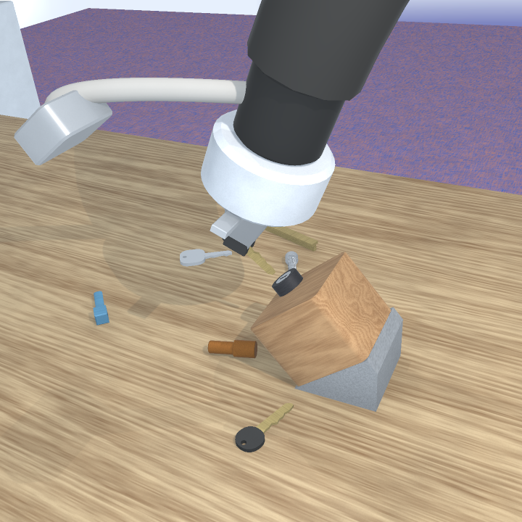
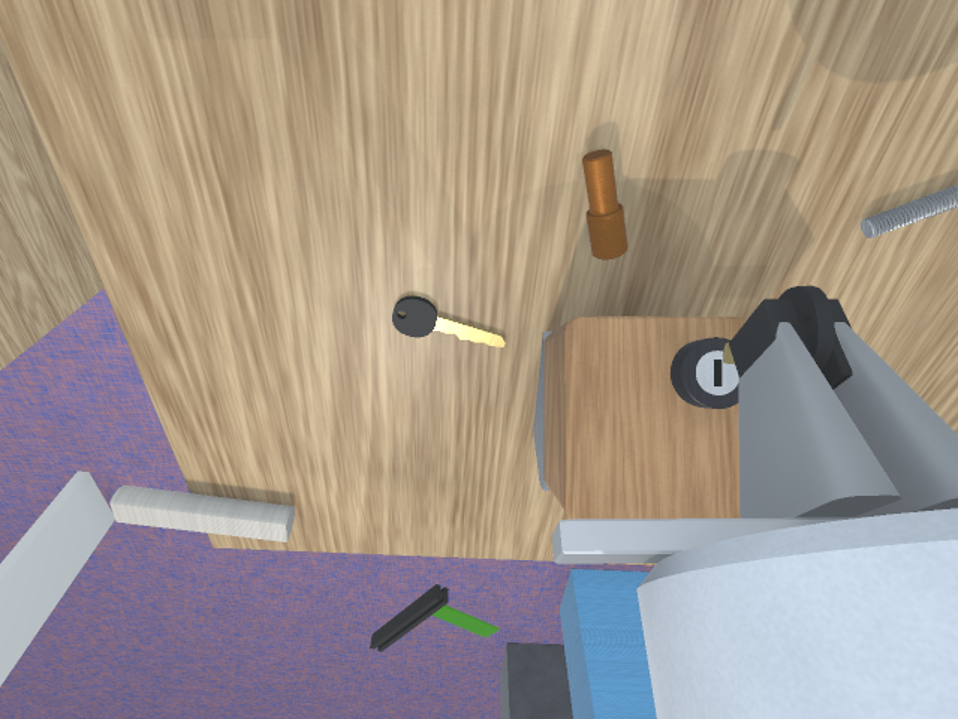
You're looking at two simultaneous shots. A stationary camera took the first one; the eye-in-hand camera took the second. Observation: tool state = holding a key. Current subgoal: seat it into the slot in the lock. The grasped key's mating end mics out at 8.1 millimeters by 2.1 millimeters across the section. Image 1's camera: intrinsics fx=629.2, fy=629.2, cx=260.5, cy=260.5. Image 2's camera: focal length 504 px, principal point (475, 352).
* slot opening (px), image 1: (283, 277)
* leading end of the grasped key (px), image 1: (274, 273)
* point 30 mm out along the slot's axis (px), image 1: (258, 246)
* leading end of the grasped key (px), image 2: (726, 358)
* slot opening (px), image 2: (717, 373)
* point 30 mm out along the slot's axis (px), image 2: (773, 370)
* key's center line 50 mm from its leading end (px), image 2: (820, 322)
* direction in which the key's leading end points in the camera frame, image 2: [0.10, 0.16, 0.98]
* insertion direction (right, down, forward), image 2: [0.00, 0.06, 1.00]
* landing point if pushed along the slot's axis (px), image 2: (716, 359)
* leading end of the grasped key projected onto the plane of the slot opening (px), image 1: (279, 279)
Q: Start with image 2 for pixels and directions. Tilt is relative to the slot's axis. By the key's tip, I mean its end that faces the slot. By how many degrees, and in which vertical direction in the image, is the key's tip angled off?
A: 6.1° down
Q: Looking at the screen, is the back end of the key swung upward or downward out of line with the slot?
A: upward
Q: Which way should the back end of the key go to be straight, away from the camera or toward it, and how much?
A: Away from the camera, 5.1 degrees.
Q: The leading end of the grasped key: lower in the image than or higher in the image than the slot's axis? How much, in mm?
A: higher, 4.2 mm
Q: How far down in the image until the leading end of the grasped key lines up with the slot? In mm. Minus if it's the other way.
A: 4.2
